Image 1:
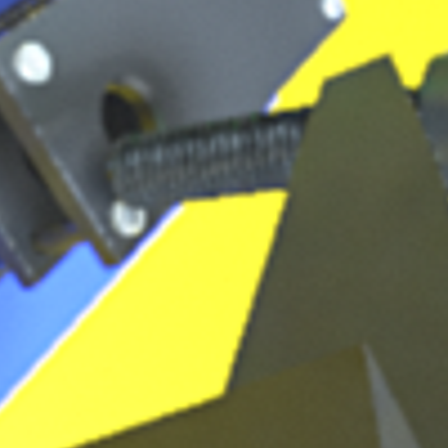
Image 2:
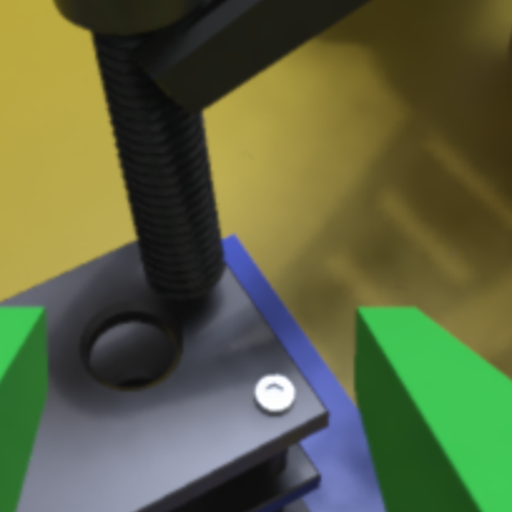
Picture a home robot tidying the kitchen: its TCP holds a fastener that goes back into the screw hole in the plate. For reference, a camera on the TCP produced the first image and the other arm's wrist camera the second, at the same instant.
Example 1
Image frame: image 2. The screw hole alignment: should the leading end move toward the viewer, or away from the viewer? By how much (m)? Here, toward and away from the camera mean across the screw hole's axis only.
toward, 0.0089 m
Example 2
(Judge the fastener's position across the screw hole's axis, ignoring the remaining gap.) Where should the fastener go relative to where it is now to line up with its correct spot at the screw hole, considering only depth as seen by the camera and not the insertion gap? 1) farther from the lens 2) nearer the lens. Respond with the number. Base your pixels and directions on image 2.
2
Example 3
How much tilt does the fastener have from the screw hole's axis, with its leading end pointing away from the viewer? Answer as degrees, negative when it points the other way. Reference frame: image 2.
-7.0
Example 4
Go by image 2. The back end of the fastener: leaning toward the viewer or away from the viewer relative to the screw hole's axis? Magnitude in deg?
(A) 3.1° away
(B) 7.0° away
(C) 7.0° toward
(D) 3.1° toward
B
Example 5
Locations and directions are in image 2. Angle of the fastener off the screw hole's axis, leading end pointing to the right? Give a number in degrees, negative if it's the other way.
5.0
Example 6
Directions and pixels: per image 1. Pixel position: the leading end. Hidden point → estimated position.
(132, 172)
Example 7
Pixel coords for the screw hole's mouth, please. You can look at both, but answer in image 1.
(133, 119)
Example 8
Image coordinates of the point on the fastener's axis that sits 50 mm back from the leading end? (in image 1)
(439, 126)
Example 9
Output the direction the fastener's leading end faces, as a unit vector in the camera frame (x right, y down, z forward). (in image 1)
[-0.83, 0.13, 0.55]
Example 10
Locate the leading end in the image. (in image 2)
(185, 269)
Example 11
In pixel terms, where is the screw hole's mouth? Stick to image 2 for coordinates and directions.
(131, 344)
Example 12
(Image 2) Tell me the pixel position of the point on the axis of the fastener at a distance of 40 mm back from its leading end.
(145, 57)
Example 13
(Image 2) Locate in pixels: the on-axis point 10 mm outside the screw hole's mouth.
(127, 307)
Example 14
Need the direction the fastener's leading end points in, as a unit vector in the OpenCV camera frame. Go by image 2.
[0.11, 0.70, 0.70]
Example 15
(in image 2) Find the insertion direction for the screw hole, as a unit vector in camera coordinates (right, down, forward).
[0.01, 0.62, 0.78]
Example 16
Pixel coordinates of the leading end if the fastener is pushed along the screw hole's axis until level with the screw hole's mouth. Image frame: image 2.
(185, 287)
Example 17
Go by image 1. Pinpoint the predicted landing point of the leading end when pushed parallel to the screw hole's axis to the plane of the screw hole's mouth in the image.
(111, 179)
